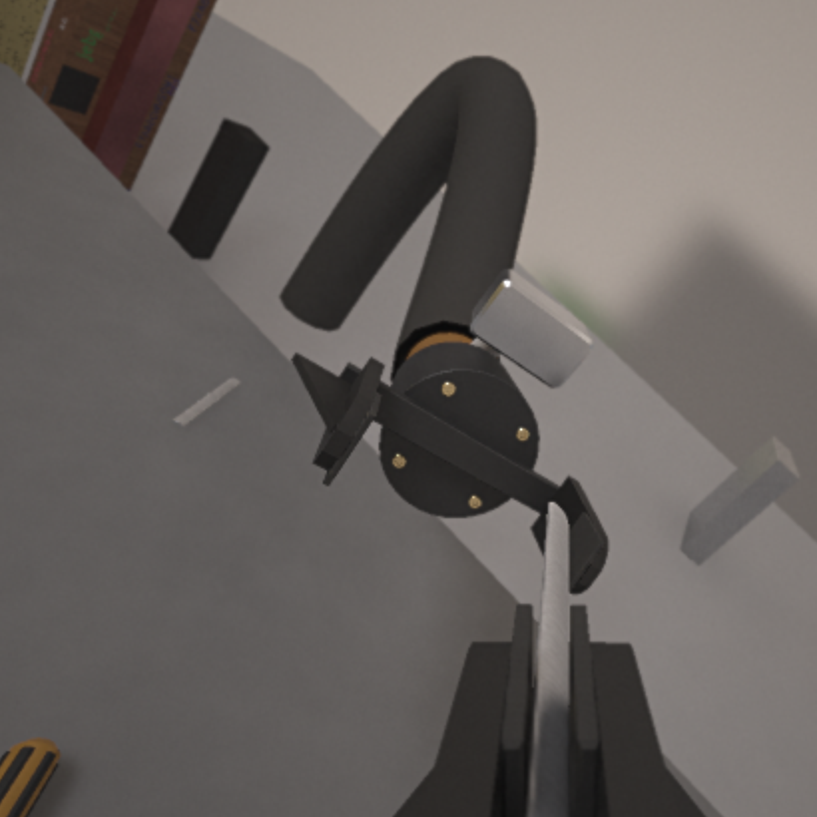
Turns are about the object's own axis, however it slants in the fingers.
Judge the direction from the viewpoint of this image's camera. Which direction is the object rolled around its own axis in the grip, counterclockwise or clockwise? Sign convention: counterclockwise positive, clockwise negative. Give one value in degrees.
+32
